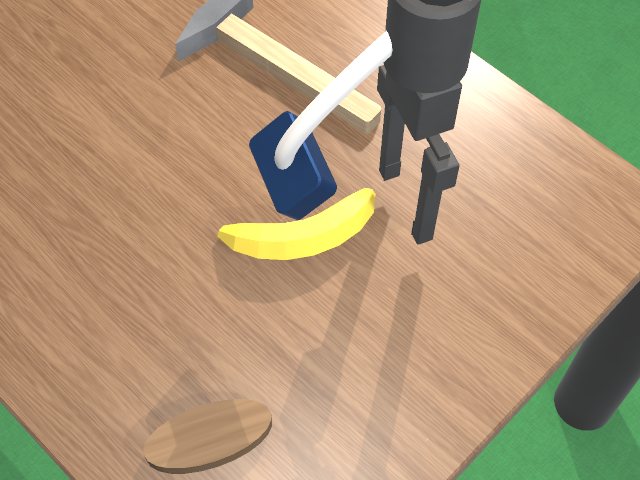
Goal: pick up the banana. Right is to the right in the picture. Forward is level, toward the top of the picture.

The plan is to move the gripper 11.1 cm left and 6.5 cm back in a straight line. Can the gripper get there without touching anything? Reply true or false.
false
